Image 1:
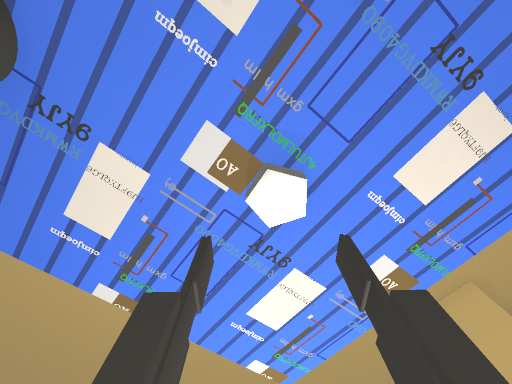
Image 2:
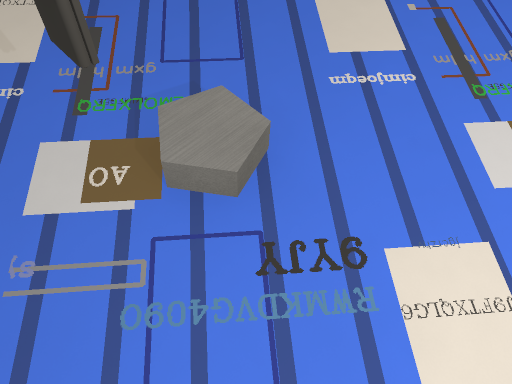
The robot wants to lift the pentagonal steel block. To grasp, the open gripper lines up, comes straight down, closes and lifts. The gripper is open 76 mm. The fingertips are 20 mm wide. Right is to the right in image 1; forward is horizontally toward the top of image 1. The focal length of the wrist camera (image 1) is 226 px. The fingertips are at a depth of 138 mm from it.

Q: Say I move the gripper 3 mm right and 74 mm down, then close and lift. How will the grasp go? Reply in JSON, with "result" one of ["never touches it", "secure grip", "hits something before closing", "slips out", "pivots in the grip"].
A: {"result": "secure grip"}
